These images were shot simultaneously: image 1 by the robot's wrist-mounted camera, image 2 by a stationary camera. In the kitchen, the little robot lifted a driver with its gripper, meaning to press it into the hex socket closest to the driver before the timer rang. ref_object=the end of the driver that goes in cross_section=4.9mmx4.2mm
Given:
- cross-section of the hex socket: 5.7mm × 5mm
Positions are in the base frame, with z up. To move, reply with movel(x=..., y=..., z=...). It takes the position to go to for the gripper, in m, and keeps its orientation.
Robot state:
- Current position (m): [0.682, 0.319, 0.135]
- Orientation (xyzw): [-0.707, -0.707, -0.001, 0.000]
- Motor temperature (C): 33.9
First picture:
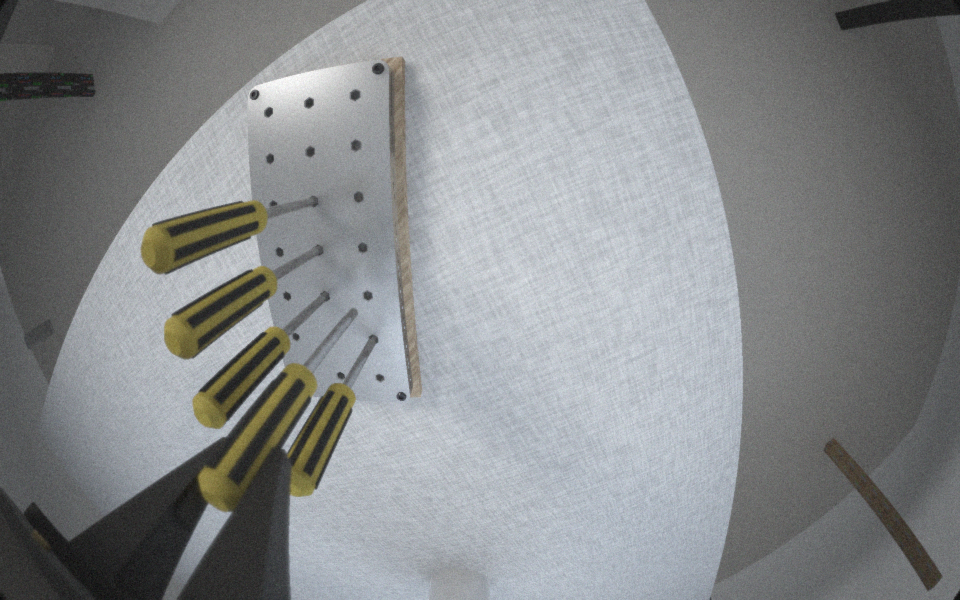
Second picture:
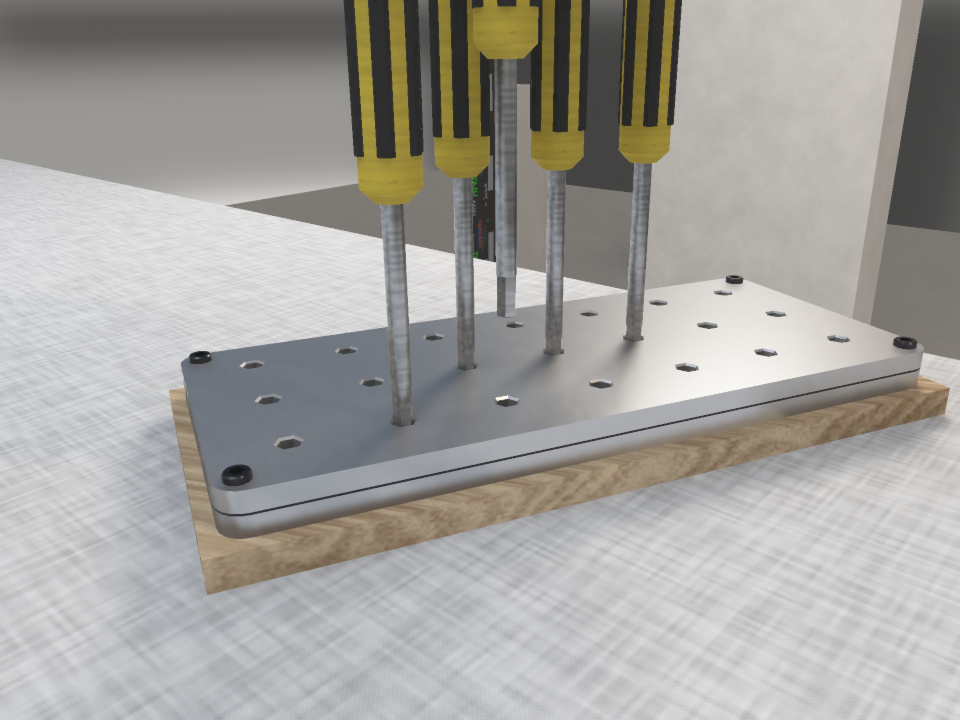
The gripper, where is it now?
[0.682, 0.319, 0.135]
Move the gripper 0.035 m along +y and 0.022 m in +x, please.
movel(x=0.704, y=0.354, z=0.135)
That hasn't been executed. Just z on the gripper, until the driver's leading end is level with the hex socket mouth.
movel(x=0.682, y=0.319, z=0.113)
